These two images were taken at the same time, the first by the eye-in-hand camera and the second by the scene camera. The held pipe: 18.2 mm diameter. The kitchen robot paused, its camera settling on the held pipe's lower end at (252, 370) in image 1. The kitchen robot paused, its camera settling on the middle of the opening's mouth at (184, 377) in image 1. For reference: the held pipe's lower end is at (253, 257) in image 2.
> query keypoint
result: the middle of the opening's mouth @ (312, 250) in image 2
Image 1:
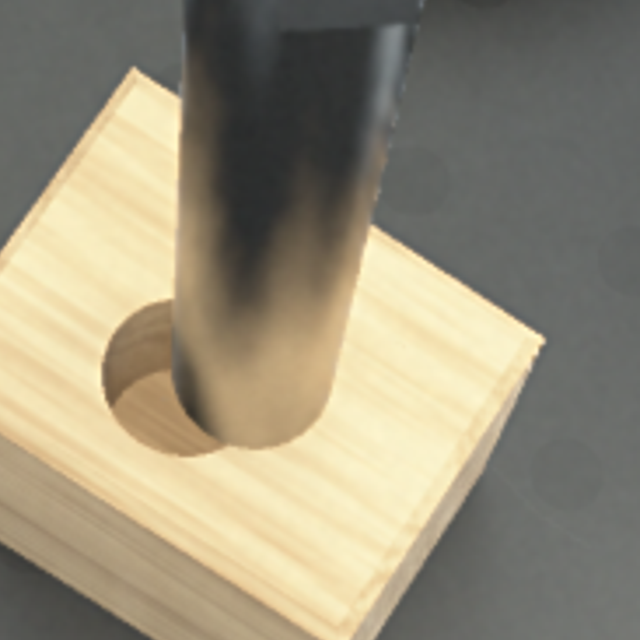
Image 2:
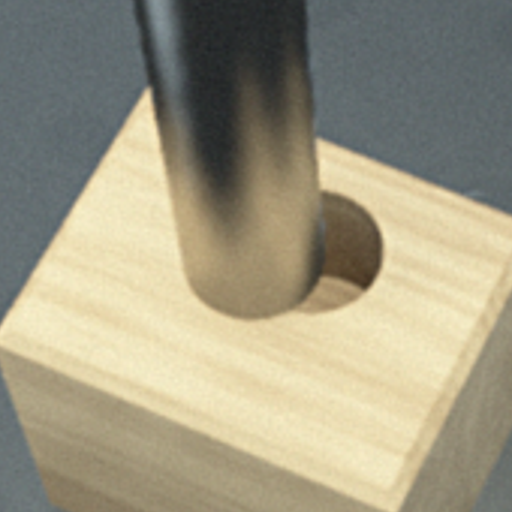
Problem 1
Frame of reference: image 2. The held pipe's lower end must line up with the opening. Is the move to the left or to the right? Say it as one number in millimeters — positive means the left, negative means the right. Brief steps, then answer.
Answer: Tip at (253, 257), opening at (312, 250)
Gap along the axis ≈ 1.1 mm
Pushed straight in, it lands at (254, 261)
Its miss has a component of 59.4 px to the left
Scale that way ≈ 7.85 px/mm
Offset = 59.4 / 7.85 = 7.6 mm
Answer: -7.6

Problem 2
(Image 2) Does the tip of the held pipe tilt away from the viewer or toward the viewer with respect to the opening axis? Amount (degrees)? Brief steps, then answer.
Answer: If it were straight, the held pipe would be seen about 31° from end-on
It's seen about 31° from end-on
Its back end leans 31 - 31 = 0°
Answer: 0°

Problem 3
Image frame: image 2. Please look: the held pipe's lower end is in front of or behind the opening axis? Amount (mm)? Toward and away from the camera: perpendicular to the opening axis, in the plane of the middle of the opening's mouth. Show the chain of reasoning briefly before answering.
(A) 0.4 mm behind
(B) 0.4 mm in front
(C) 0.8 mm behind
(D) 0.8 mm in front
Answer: Image 2: tip at (253, 257), opening at (312, 250)
Image 1: tip at (252, 370), opening at (184, 377)
Let g be the gap along the axis, d the offset away from image 2's camera, and s the offset to the right in image 2
s ≈ -7.6 mm
In image 2 it looks -0.3 mm out along the axis: 0.51 g + 0.86 d + 0.02 s = -0.3
In image 1 it looks 1.3 mm out along the axis: 0.34 g - 0.94 d - 0.03 s = 1.3
Solving: g = 1.0 mm, d = -0.8 mm
Answer: D

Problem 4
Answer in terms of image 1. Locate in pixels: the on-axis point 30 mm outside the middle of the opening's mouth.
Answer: (189, 272)

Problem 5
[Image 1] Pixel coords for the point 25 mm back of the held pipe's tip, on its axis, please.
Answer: (264, 284)

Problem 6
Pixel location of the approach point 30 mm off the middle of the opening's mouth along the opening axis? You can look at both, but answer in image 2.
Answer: (301, 118)

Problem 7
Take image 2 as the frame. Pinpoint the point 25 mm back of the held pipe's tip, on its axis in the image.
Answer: (239, 149)

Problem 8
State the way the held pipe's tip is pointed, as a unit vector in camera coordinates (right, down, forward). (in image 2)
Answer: [-0.01, 0.40, 0.91]

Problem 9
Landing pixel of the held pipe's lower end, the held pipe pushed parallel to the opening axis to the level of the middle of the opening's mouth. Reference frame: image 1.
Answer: (252, 374)
